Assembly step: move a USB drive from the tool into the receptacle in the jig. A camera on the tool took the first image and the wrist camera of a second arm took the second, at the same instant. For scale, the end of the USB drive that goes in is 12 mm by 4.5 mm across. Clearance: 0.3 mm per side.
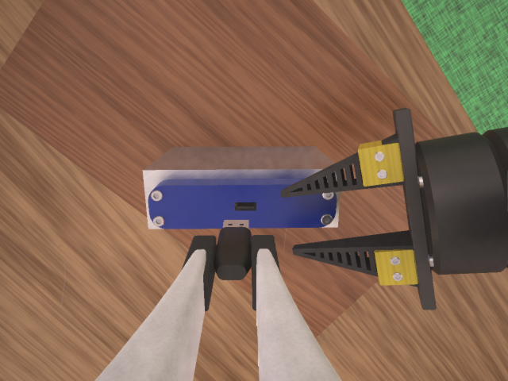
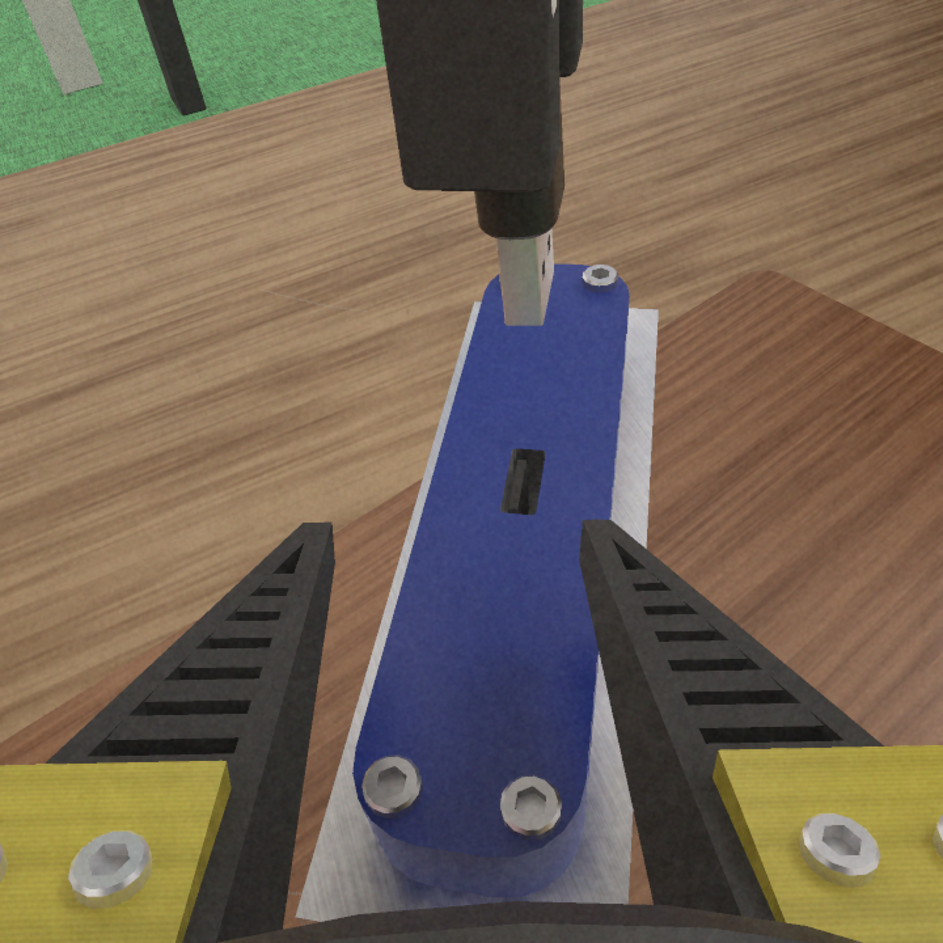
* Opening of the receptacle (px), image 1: (245, 206)
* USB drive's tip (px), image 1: (236, 223)
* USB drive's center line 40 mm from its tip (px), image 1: (231, 269)
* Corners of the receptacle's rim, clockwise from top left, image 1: (234, 202), (256, 202), (256, 210), (234, 210)
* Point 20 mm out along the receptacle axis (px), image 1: (245, 219)
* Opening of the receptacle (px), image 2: (523, 480)
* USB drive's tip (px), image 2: (530, 297)
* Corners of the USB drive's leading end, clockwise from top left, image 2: (519, 269), (554, 269), (543, 327), (505, 327)
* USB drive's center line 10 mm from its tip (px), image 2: (524, 223)
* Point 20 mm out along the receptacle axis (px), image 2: (518, 375)
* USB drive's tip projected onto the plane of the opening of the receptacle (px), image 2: (536, 460)
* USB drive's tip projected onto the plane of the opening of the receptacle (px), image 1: (238, 204)
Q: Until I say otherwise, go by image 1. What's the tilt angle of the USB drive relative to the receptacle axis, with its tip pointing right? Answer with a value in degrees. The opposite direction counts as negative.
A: 0.8
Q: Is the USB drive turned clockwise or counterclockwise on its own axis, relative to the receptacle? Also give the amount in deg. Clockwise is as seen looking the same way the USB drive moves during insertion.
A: 0.0°
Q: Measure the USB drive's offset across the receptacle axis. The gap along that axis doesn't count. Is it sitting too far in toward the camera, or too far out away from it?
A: Too far in toward the camera
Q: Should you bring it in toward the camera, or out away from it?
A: Out away from it
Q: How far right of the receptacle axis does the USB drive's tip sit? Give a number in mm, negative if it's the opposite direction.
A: -4.2
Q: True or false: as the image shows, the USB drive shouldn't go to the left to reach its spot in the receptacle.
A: True
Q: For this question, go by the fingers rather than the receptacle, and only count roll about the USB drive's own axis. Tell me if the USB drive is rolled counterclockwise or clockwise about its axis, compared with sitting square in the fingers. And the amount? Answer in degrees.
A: 0.0°
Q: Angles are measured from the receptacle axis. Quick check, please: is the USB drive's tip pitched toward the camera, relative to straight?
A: Yes
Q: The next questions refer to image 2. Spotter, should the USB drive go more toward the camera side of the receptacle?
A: Yes
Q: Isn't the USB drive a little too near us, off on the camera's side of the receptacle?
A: No
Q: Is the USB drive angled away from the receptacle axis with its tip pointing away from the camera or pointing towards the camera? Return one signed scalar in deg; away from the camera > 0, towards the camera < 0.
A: -1.3
